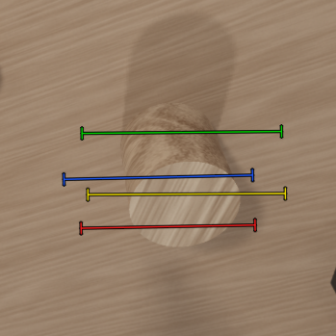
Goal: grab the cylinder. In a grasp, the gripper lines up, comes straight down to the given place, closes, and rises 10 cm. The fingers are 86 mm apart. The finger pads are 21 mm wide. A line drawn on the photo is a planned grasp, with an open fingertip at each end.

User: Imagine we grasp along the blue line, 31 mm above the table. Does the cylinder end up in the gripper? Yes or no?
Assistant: Yes
